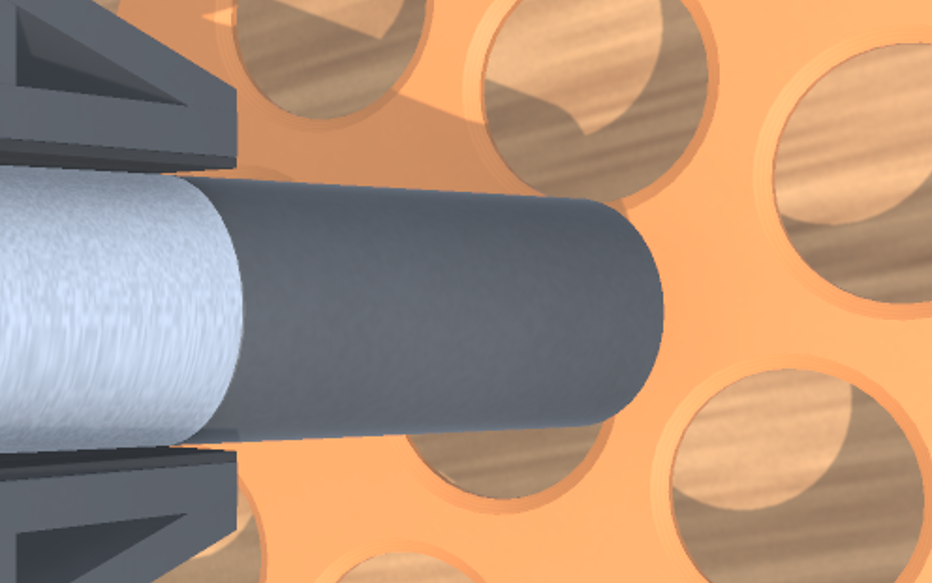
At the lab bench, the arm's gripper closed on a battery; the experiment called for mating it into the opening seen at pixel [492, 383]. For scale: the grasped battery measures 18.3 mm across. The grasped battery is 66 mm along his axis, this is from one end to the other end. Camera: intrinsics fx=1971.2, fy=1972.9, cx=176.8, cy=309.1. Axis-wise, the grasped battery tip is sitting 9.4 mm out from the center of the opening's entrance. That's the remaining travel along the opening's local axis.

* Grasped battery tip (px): (576, 312)
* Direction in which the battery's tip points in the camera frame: [0.80, 0.00, 0.60]
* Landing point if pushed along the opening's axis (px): (617, 312)
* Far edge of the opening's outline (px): (387, 386)
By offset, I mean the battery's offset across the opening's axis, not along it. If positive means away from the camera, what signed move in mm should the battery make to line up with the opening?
+11.7 mm
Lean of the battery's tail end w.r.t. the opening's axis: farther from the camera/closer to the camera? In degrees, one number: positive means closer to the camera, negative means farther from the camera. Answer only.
-20
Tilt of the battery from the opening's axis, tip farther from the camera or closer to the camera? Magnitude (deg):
20° closer
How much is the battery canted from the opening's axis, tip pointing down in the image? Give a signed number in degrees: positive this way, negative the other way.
1
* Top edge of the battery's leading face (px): (572, 199)
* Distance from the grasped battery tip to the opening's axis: 12.9 mm
